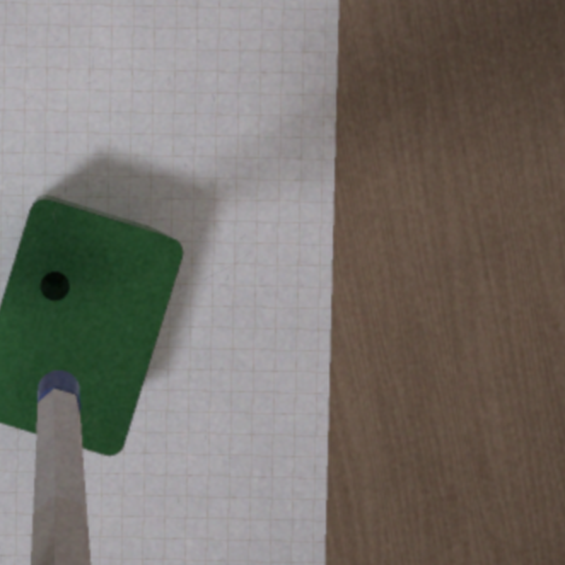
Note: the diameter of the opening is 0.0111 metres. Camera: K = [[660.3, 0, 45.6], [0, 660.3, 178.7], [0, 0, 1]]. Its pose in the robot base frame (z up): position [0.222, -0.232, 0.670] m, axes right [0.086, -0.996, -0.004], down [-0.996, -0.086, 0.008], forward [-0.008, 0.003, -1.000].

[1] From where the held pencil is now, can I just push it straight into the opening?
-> No. Tilt the held pencil's back end 10° toward the top of the picture, pivoting on its leading end. Move the held pencil 11.6 mm toward the top of the picture. Then guide it straight in.

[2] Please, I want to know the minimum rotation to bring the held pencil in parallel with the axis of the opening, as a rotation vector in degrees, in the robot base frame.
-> [0, 10, 0]

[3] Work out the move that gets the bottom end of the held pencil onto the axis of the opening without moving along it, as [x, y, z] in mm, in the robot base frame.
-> [11.6, 1.2, 0.0]
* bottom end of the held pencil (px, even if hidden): x=58, y=387
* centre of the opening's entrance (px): x=54, y=286
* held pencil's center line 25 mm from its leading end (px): x=59, y=444
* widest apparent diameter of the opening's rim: 30 px
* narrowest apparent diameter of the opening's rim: 29 px
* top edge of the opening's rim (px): x=54, y=271
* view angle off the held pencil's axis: 28°
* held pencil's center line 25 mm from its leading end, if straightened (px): x=60, y=425
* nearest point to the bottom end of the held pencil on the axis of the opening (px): x=58, y=341
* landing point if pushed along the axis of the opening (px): x=55, y=317
